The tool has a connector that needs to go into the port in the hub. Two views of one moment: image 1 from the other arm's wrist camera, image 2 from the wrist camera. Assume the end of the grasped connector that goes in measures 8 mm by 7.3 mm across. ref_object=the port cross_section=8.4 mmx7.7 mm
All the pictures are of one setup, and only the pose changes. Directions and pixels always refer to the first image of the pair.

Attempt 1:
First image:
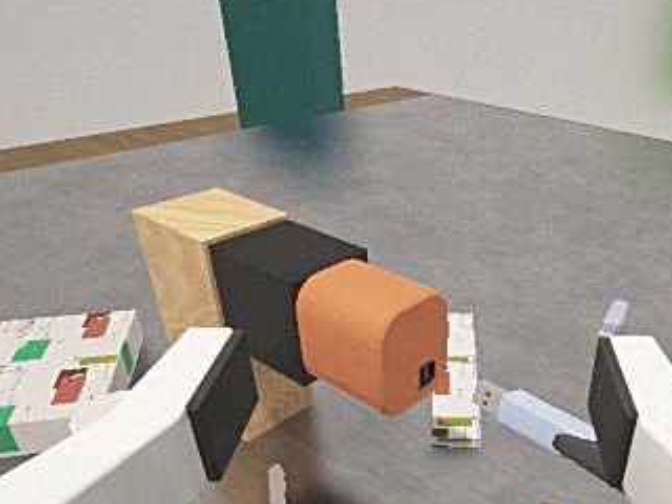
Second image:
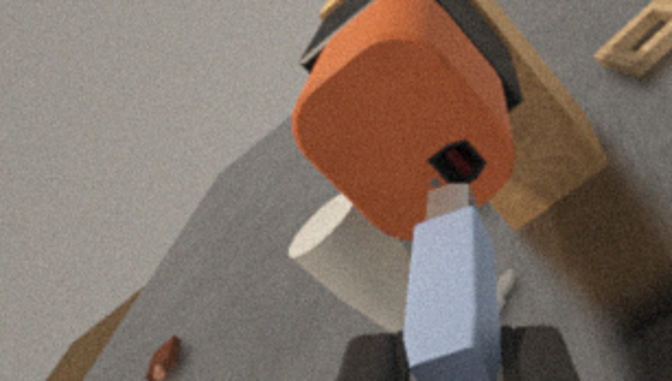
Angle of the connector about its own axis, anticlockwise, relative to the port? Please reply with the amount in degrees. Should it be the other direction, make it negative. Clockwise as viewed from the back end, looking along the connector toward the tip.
-18

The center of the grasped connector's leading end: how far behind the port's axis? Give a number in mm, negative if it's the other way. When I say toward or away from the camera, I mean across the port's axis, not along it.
-1

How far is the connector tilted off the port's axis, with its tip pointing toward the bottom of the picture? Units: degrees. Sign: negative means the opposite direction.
-3

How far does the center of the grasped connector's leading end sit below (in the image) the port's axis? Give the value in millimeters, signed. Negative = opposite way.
-3

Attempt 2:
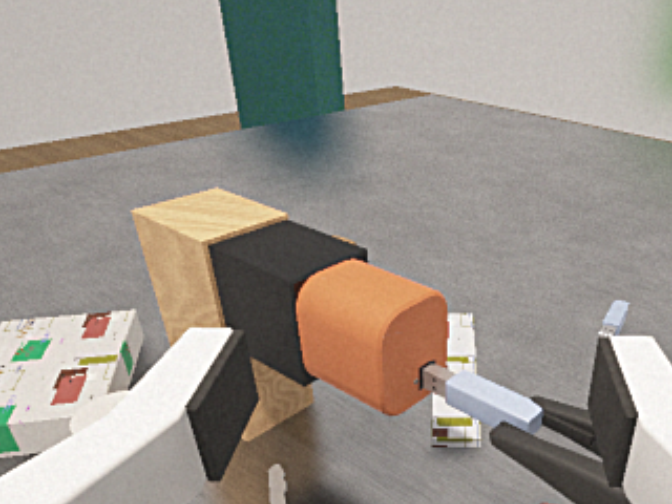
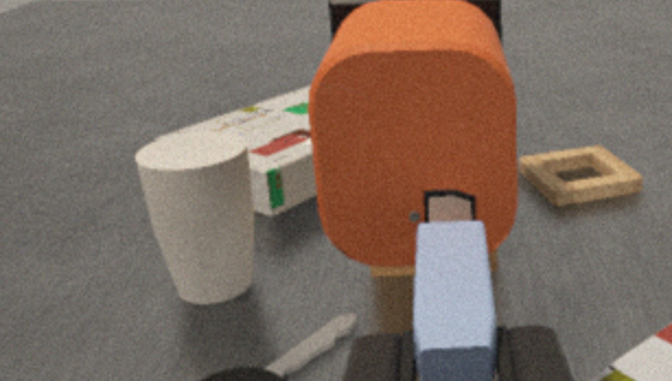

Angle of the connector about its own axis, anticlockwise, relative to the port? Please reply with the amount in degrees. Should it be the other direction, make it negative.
0

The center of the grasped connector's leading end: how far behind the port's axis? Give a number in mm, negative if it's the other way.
0

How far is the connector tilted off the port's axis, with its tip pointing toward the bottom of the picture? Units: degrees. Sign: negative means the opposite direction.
0

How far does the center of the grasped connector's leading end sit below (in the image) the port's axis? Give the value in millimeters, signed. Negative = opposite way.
0

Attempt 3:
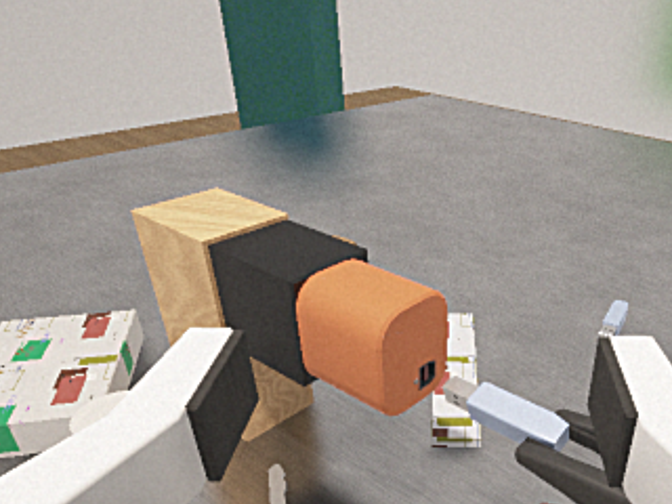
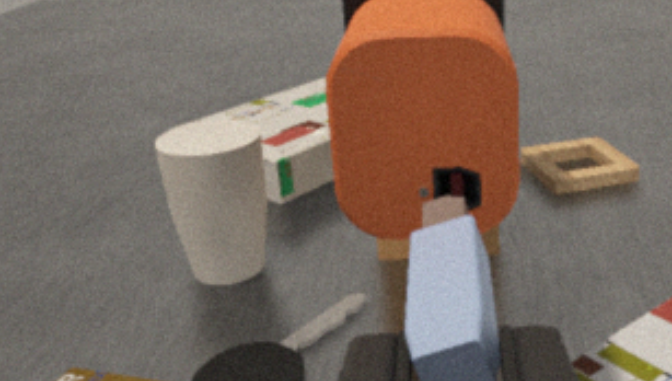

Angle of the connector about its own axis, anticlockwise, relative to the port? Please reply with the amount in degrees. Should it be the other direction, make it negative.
16

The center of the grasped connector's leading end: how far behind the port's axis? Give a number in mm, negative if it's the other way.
-2

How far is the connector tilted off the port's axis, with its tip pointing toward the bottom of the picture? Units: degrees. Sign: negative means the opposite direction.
0

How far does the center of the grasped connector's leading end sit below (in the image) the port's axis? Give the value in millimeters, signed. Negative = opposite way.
1

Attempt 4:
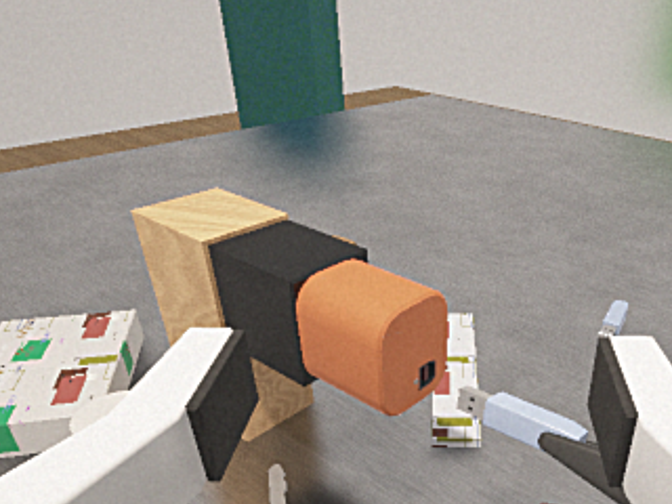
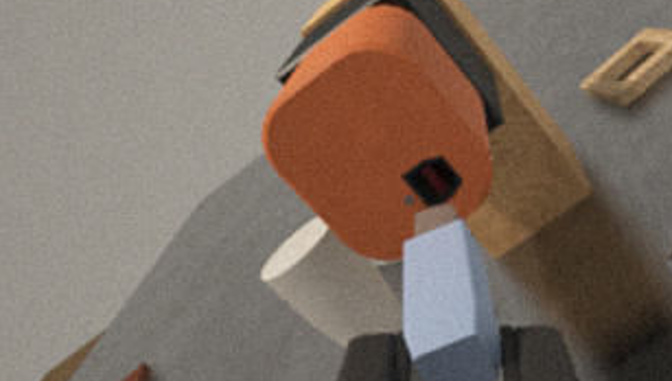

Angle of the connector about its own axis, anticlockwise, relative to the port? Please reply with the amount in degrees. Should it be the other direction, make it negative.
-15

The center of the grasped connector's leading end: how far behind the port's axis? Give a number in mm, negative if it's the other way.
2

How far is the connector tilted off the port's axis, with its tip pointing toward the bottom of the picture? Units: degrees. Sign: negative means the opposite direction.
2

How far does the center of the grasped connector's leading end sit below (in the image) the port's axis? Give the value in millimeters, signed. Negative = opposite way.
2

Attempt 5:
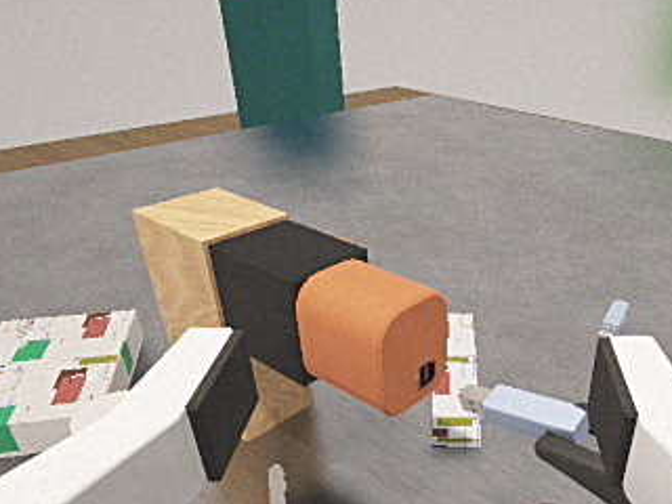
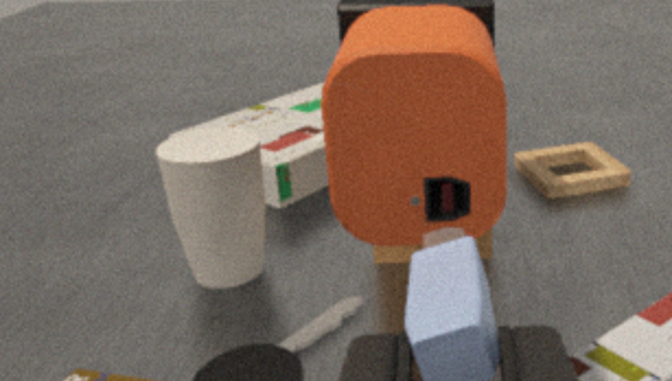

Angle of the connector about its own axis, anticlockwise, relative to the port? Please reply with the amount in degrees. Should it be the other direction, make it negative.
15

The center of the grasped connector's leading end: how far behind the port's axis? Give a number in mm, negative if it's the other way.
1

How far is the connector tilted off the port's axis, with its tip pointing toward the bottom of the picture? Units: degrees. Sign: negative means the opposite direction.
8

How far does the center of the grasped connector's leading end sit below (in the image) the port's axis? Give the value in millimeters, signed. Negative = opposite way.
1

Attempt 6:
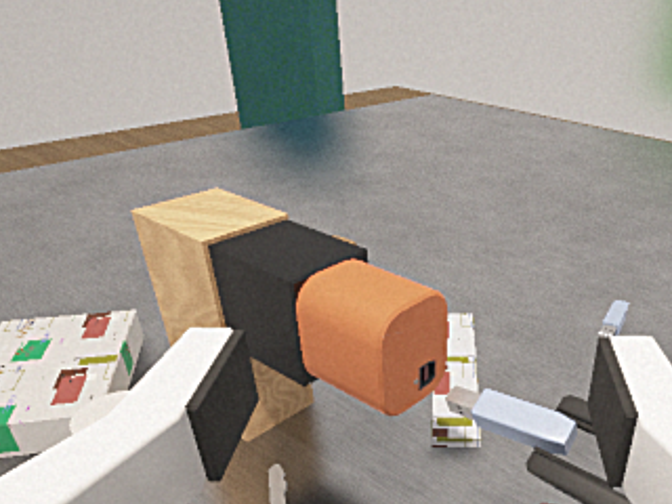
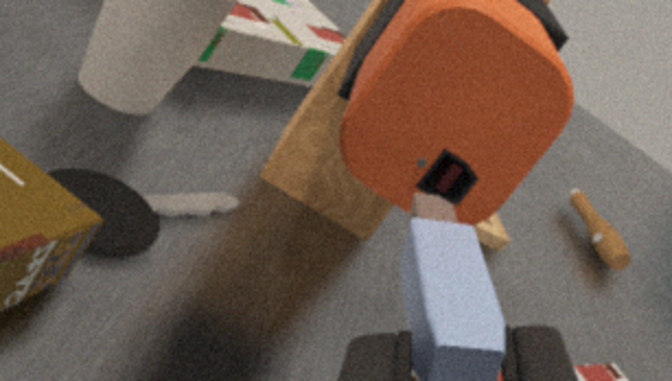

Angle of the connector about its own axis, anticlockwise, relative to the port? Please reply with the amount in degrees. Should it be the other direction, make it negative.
23

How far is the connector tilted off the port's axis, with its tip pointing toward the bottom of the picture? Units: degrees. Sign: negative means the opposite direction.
6

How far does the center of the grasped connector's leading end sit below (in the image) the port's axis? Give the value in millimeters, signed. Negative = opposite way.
4
